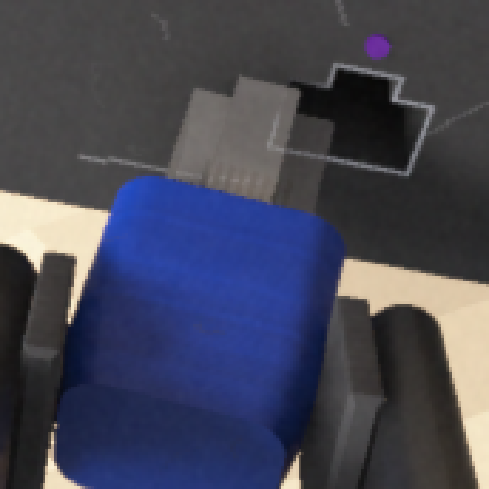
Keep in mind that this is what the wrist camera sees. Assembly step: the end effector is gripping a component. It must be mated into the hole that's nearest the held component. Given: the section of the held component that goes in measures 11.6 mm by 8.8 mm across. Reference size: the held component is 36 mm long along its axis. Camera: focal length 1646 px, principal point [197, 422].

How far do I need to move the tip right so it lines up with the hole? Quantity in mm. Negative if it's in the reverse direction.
7.6
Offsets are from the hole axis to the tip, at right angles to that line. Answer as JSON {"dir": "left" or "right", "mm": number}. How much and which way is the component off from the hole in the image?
{"dir": "left", "mm": 7.6}
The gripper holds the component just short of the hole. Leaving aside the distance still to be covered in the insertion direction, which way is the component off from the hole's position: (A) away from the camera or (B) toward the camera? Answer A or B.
B
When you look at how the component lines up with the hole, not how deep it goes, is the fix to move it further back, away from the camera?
Yes
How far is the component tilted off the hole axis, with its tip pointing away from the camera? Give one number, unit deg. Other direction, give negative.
1
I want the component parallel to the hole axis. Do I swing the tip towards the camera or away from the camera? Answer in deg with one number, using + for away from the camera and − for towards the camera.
-1
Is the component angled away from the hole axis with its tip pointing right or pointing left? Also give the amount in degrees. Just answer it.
8 deg right
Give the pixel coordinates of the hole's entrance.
[349, 127]
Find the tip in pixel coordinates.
[258, 135]
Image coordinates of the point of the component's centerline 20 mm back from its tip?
[212, 296]
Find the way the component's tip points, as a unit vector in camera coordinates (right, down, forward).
[0.20, -0.71, 0.67]
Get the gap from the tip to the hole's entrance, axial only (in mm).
3.5
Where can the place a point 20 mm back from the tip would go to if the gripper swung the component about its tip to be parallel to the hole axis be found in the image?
[249, 302]
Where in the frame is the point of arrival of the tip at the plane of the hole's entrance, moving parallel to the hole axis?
[259, 109]
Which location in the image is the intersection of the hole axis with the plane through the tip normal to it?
[350, 152]
